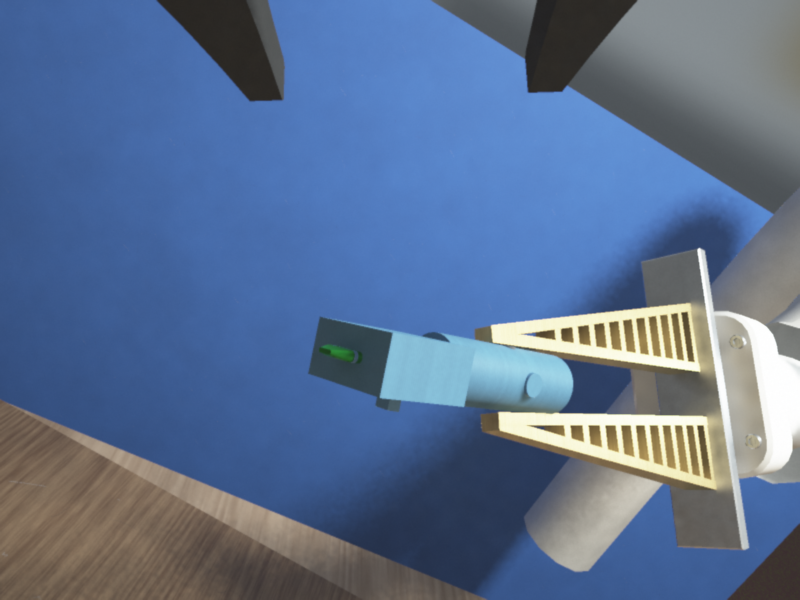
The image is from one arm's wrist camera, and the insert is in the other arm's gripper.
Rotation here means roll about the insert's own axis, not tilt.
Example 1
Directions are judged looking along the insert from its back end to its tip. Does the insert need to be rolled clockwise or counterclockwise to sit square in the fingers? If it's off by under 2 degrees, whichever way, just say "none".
Clockwise

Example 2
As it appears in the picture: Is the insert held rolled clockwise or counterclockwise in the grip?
Clockwise
